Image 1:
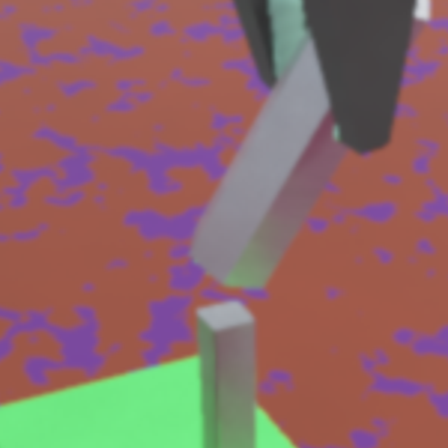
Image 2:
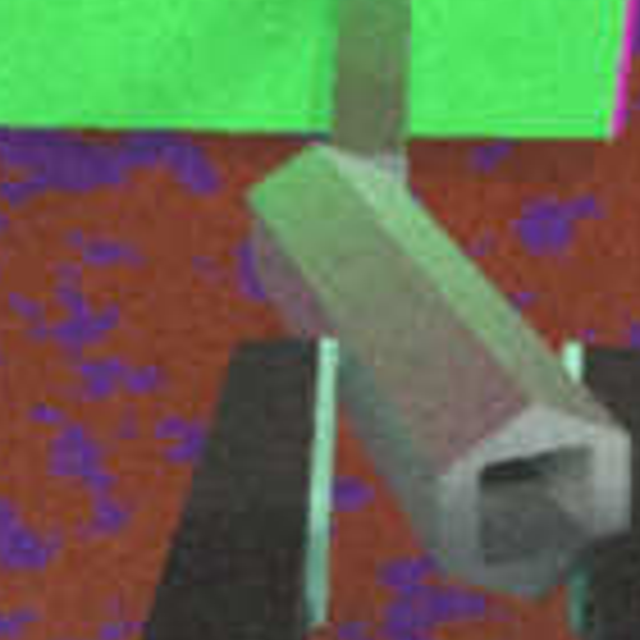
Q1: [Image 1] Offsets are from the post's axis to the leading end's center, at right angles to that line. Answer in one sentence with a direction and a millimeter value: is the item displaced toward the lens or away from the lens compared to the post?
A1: It is displaced 3.9 mm away from the lens.

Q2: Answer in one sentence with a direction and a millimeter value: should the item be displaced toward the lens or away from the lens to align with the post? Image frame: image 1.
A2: It should be displaced 3.9 mm toward the lens.

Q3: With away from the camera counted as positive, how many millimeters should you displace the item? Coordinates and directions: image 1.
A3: -3.9 mm

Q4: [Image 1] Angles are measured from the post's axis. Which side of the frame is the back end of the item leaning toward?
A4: Right

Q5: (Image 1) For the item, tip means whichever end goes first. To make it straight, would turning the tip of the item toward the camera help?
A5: Yes

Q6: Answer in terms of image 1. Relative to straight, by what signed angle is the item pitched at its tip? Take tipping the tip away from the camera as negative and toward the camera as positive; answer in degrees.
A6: -10°
